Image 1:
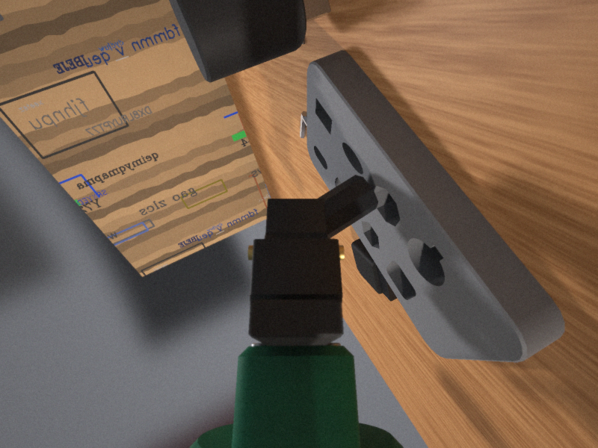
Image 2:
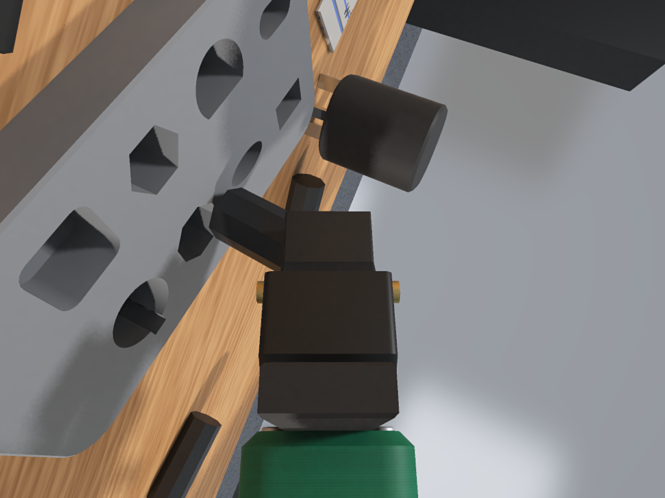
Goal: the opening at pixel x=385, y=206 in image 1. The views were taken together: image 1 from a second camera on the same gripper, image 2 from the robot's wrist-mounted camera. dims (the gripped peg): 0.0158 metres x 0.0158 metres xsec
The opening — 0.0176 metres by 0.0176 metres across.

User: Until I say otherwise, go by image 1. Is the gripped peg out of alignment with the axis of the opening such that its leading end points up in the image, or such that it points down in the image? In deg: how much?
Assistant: Up, 7°
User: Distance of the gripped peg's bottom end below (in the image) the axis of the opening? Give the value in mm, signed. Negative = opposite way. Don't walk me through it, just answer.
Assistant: -9.3
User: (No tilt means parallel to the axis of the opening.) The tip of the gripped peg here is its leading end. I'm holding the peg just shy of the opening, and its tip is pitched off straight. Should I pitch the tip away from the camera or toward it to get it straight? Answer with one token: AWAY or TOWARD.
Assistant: AWAY
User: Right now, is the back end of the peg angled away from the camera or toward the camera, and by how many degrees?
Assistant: Away from the camera, 2 degrees
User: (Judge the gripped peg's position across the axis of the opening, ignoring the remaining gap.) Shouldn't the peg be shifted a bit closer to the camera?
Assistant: Yes
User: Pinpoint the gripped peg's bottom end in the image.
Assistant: (365, 191)
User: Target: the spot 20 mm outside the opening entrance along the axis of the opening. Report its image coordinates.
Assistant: (344, 226)
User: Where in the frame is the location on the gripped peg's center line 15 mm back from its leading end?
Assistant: (336, 210)
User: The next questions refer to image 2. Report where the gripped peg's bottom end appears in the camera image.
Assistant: (228, 212)
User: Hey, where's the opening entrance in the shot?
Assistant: (199, 232)
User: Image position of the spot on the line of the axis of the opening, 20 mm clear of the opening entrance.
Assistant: (257, 259)
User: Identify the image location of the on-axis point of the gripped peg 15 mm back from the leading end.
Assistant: (268, 234)
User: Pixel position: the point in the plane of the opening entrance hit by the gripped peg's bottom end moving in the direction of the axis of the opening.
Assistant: (217, 207)
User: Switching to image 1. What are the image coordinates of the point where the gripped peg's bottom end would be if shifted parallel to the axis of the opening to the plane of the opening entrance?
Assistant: (373, 187)
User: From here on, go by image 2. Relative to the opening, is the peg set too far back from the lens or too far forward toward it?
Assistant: Too far back from the lens, 3.8 mm.
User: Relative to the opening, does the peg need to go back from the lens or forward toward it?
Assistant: Forward toward the lens, 3.8 mm.
